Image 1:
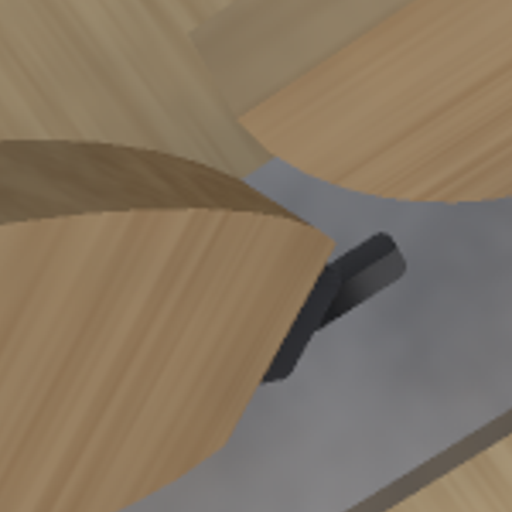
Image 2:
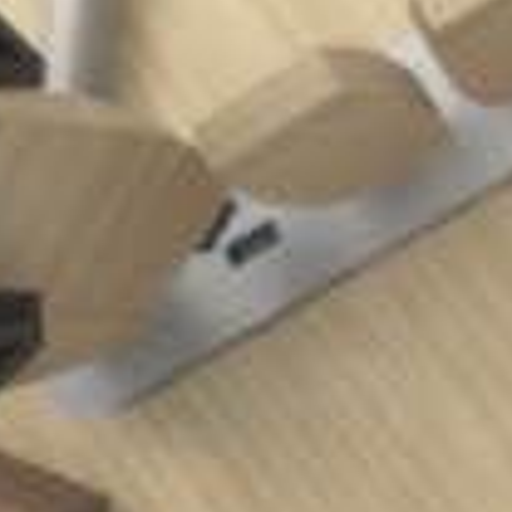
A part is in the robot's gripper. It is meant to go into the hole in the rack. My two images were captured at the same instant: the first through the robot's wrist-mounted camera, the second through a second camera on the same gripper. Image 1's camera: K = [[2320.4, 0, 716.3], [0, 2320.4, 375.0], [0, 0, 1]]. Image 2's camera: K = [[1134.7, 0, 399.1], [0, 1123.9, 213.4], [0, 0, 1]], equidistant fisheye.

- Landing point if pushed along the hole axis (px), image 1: [359, 317]
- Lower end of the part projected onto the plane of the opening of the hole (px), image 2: [245, 226]
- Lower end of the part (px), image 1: [299, 318]

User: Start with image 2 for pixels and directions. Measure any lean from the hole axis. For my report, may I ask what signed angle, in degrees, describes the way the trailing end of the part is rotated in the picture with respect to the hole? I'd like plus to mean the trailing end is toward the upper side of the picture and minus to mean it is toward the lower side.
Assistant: +2°

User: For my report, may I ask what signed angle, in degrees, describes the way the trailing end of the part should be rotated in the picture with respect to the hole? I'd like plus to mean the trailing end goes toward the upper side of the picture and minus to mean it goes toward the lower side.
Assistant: -2°

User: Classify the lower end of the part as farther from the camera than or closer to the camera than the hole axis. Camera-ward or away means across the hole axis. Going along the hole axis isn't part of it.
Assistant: Farther

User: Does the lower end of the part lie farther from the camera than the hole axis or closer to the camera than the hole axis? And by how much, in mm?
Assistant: Farther, 0.9 mm
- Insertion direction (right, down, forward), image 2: [0.23, 0.03, 0.97]
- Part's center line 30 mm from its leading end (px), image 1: [53, 348]
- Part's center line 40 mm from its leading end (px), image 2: [49, 198]

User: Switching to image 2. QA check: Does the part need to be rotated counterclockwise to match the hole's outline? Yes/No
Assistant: No

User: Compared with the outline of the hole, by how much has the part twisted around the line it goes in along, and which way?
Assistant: Anticlockwise, 28°.
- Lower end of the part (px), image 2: [217, 225]
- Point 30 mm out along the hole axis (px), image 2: [152, 242]
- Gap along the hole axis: 9.8 mm
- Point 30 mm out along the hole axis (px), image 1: [128, 277]
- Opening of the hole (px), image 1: [346, 282]
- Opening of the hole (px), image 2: [251, 243]
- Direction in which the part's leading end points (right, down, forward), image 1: [0.21, -0.07, 0.97]

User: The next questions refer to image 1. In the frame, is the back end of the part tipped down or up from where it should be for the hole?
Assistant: down

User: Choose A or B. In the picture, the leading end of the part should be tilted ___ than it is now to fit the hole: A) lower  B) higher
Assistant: A

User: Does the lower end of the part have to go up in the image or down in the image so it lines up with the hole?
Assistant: Up
